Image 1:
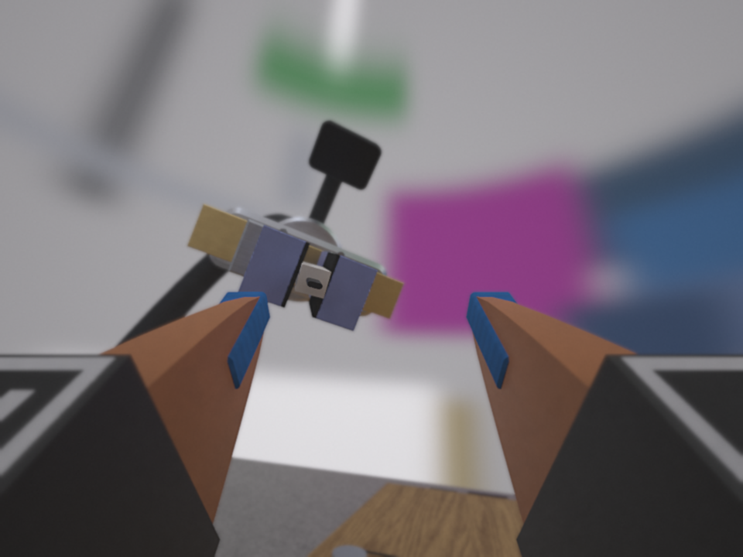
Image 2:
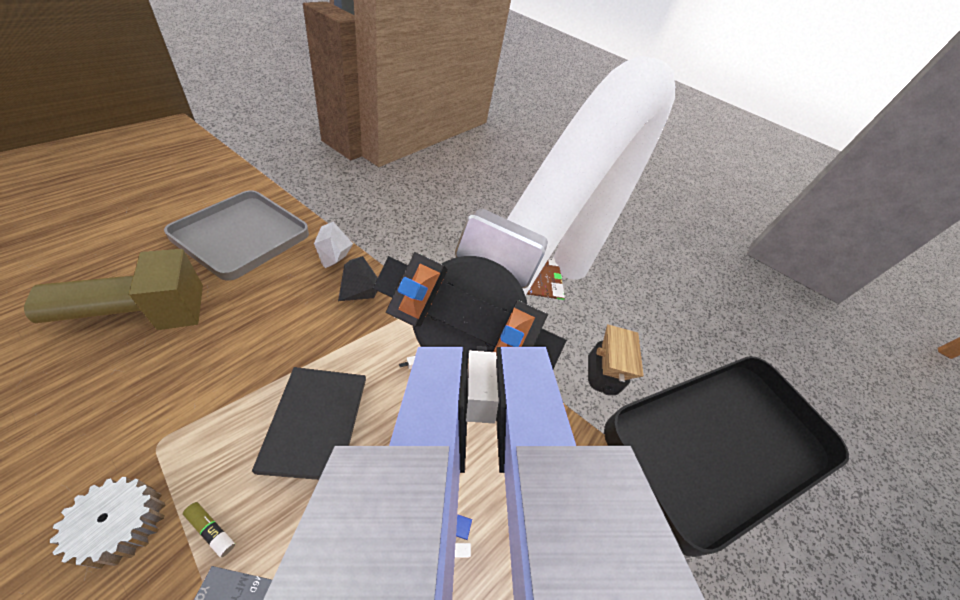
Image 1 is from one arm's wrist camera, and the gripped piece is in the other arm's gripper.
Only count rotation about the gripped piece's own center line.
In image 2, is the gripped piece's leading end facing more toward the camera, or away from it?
away

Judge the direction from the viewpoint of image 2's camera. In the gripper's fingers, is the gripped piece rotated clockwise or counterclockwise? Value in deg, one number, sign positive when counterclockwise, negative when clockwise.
-5
